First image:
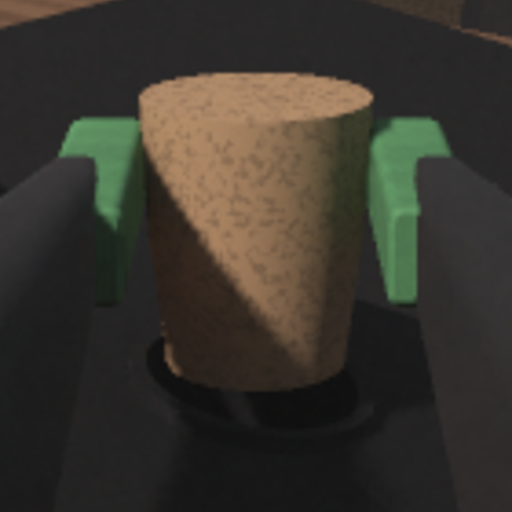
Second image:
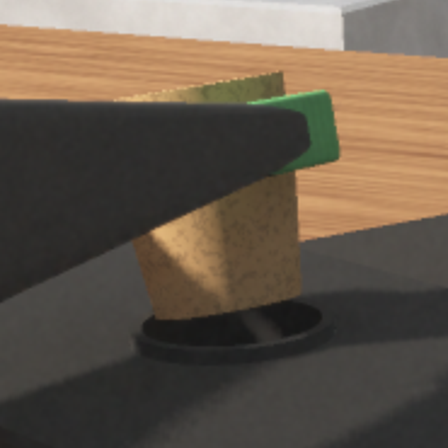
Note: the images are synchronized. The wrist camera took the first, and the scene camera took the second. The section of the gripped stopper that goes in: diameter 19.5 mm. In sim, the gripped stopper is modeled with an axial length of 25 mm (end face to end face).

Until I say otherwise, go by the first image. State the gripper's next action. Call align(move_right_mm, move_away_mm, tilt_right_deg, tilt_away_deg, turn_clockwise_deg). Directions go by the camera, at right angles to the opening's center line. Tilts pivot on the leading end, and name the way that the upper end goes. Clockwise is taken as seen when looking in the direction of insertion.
align(0.1, 0.2, 11, -4, 0)
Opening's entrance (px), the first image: (252, 375)
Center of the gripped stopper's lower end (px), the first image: (255, 358)
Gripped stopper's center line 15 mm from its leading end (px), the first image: (255, 201)
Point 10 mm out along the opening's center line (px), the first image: (274, 277)
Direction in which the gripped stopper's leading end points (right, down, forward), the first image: [0.00, 0.97, 0.24]
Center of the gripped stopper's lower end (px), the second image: (229, 305)
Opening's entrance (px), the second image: (231, 321)
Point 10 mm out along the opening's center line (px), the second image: (226, 234)
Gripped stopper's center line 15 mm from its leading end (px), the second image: (206, 173)
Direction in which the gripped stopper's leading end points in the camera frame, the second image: [0.17, 0.98, 0.05]
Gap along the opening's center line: 1.9 mm
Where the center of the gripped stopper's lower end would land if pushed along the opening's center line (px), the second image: (230, 321)
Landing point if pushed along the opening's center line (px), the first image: (252, 376)
